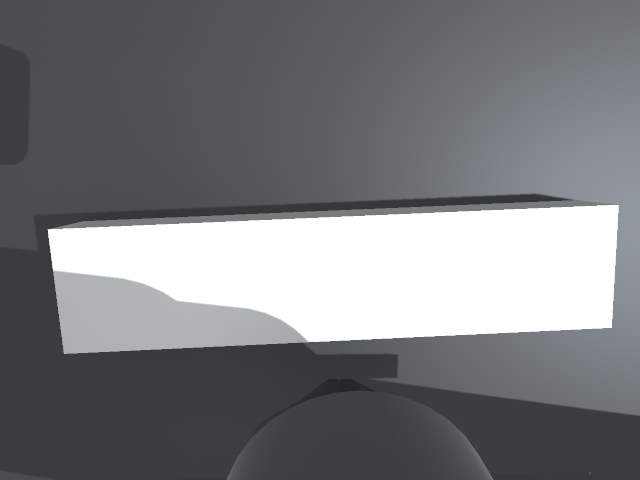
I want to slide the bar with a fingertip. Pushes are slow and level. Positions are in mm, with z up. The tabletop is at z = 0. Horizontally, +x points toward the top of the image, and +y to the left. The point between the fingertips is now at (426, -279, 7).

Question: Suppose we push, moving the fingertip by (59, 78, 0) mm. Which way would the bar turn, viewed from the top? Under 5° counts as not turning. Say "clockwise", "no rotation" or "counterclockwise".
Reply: clockwise

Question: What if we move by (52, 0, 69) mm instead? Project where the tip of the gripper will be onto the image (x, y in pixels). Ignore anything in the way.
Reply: (366, 292)
